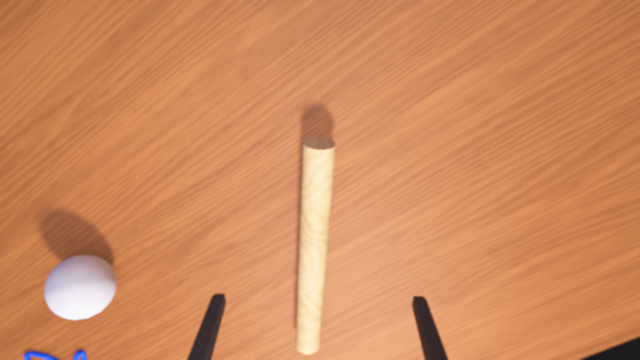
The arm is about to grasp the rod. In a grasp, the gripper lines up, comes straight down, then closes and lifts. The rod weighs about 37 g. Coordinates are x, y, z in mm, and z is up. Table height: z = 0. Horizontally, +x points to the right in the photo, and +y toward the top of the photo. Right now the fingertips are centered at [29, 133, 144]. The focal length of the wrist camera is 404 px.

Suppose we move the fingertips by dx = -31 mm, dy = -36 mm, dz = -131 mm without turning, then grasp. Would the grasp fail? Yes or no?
Yes

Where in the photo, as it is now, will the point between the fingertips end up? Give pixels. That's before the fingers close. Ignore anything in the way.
[273, 190]

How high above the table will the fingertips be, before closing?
13 mm
